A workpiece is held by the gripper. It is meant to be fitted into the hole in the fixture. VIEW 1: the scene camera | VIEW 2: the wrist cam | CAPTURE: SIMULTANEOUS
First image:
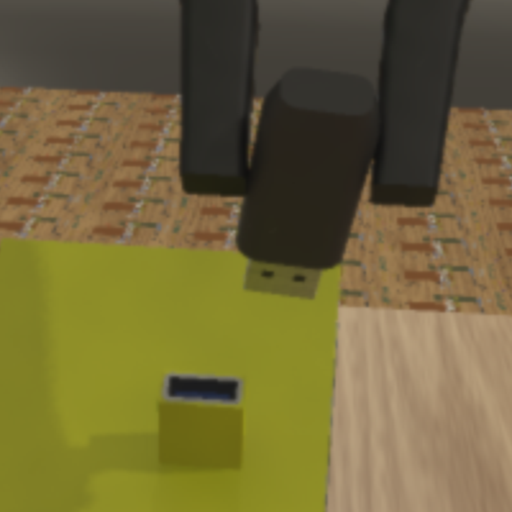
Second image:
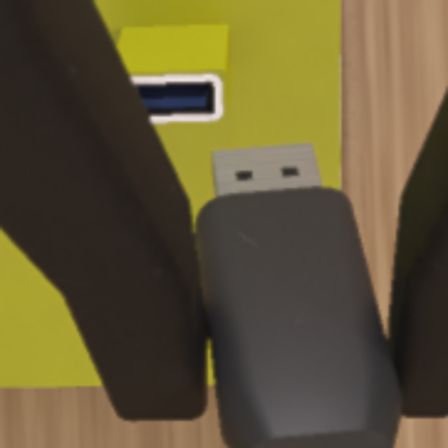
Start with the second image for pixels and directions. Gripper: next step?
Swing the workpiece's tail end 8 degrees left and 9 degrees towards the camera, pivoting on its tip. Move the workpiece 12.3 mm left and 3.7 mm away from the camera. Then guide it straight in.
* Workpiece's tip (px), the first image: [279, 284]
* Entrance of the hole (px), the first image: [202, 388]
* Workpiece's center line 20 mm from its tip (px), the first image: [297, 213]
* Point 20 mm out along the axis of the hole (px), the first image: [203, 310]
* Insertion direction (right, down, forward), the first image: [0.04, 0.60, 0.80]
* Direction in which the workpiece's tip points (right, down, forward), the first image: [-0.05, 0.44, 0.90]
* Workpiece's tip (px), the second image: [262, 161]
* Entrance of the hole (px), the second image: [169, 98]
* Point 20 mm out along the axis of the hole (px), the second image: [159, 162]
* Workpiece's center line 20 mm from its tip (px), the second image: [282, 266]
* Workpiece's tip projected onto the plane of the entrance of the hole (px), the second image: [263, 80]
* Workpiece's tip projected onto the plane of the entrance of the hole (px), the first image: [274, 384]
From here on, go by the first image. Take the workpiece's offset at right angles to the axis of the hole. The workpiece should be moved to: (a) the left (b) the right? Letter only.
a
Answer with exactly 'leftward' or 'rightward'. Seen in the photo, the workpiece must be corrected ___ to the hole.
leftward
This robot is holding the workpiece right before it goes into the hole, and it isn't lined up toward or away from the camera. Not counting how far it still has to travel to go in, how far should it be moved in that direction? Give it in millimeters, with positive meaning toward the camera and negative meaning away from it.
+1.4 mm
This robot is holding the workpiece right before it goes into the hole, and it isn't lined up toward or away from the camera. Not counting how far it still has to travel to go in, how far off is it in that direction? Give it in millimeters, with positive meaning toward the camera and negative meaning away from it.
-1.4 mm
